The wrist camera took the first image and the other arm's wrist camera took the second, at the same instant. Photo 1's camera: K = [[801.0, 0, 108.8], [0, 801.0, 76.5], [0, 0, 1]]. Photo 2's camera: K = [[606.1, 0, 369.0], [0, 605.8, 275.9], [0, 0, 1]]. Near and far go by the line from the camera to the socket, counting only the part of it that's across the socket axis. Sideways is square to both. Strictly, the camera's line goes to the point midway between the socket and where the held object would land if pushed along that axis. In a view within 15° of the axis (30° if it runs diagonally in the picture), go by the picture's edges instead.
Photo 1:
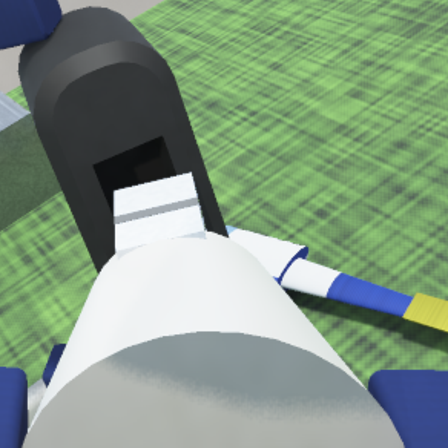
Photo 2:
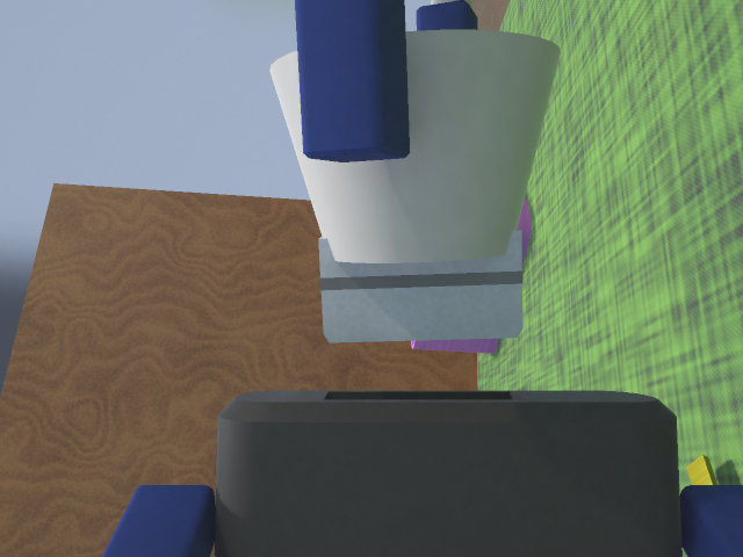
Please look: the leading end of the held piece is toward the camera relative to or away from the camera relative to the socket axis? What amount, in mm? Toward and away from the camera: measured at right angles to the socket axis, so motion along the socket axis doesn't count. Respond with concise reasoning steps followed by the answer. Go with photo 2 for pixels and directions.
Photo 2: leading end at (421, 333), socket at (422, 395)
Photo 1: leading end at (176, 265), socket at (158, 230)
Let g be the gap along the axis, d the offset away from photo 2's camera, and s the offset to the right in photo 2
s ≈ 0.0 mm
In photo 2 it looks 8.5 mm out along the axis: 0.99 g + 0.11 d = 8.5
In photo 1 it looks -0.1 mm across the axis (right is positive): 0.98 d - 0.2 s = -0.1
Solving: g = 8.6 mm, d = -0.1 mm
Final answer: Toward, 0.1 mm

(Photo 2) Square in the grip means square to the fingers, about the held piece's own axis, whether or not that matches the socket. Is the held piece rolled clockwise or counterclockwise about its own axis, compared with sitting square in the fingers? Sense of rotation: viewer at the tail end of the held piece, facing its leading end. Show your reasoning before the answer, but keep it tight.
Across its leading end, its midline runs from (333, 335) to (512, 330)
Square in the fingers, that would run from (339, 330) to (512, 336)
So it's rolled about 16° counterclockwise
Final answer: Counterclockwise

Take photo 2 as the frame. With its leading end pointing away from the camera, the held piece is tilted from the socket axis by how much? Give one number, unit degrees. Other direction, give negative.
12

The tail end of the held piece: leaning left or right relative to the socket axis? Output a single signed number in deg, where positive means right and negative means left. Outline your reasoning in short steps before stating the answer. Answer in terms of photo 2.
Leading end at (421, 333)
30 mm back along its center line: (414, 111)
If it were straight, that would be at (420, 122)
The difference has a component of 5.7 px left
At about 7.28 px/mm, that's 5.7 / 7.28 = 0.8 mm
Its tail end leans asin(0.8 / 30) = 2° that way, so its leading end points right
Final answer: -2

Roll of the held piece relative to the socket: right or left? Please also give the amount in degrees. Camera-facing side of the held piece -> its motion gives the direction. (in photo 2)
Left, 4 deg
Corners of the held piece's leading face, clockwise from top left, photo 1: (117, 190), (189, 172), (231, 334), (164, 349)
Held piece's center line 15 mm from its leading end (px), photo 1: (188, 345)
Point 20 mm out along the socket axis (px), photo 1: (206, 320)
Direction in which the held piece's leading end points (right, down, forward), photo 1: [-0.01, -0.36, 0.93]
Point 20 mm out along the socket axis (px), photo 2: (420, 251)
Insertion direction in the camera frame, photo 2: [0.00, 1.00, -0.09]
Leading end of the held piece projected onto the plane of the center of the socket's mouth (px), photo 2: (422, 395)
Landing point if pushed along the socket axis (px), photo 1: (158, 231)
